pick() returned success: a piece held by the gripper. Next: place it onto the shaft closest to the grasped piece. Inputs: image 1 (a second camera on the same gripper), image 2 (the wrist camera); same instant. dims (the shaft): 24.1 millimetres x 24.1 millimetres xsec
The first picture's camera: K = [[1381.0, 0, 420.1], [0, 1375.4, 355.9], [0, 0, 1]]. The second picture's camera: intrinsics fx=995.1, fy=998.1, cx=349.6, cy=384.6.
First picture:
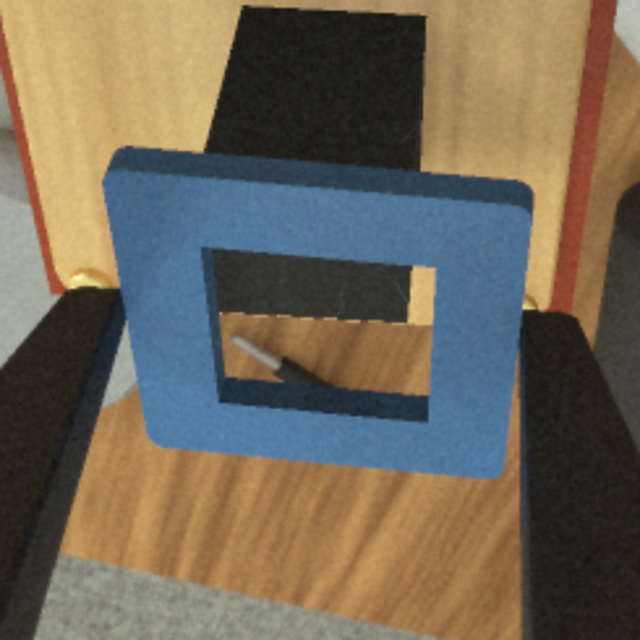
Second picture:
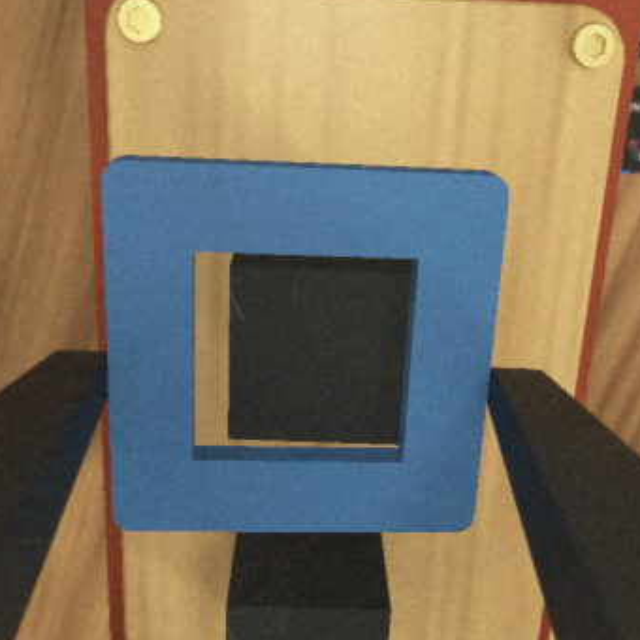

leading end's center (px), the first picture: (326, 313)
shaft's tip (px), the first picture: (309, 245)
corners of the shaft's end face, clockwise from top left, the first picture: (201, 160), (412, 171), (407, 323), (217, 312)
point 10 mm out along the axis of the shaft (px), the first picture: (300, 302)
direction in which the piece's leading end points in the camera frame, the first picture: [0.10, -0.72, 0.69]
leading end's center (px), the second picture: (301, 350)
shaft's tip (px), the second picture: (320, 359)
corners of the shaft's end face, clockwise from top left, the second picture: (229, 265), (419, 274), (404, 445), (227, 439)
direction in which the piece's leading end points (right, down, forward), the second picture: [-0.09, -0.36, 0.93]
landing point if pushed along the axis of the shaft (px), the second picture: (301, 330)
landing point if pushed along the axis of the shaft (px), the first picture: (332, 270)

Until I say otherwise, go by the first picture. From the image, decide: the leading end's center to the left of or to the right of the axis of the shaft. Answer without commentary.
right

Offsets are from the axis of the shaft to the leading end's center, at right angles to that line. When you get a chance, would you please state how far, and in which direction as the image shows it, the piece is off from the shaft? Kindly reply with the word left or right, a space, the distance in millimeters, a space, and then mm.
right 3 mm

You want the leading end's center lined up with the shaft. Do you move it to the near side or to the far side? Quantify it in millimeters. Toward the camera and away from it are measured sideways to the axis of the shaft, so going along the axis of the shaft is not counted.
3 mm to the near side

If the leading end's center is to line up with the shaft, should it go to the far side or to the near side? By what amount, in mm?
3 mm to the near side

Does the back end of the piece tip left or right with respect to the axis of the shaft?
left

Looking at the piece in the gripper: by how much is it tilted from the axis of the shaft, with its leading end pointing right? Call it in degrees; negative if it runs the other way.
3

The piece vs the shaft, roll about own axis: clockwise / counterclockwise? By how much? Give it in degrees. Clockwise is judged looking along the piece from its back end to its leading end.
0°

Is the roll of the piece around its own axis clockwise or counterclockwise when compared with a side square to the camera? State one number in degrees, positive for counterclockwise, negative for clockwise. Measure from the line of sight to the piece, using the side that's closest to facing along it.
10
